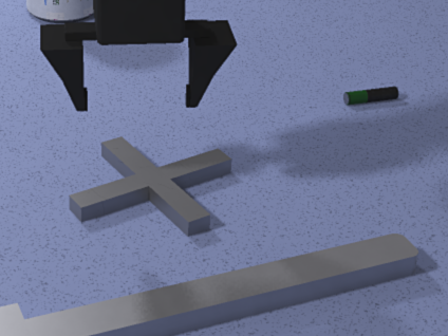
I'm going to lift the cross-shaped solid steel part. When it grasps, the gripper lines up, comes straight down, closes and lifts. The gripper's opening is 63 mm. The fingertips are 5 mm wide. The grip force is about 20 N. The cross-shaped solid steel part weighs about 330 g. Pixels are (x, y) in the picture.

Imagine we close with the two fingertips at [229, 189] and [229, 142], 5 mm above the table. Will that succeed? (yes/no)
no
